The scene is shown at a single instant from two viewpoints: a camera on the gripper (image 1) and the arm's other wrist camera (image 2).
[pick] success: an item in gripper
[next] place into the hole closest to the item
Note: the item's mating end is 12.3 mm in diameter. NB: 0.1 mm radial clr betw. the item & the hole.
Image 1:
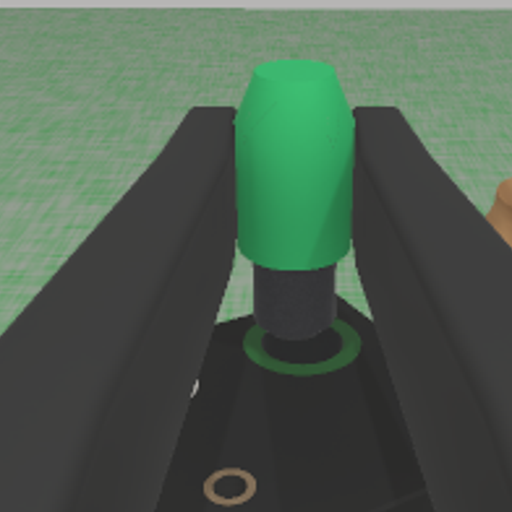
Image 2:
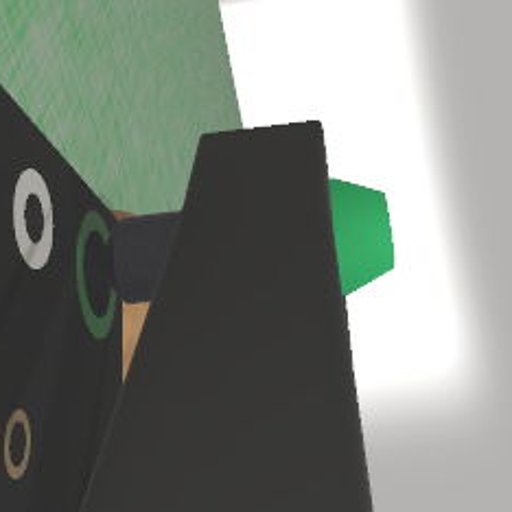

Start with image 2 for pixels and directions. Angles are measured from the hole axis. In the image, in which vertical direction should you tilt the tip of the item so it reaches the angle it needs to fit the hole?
Down

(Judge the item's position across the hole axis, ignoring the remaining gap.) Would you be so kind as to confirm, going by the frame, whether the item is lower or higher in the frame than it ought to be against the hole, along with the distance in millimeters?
Higher, 1 mm

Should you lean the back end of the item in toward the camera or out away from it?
away

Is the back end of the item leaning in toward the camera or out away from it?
toward
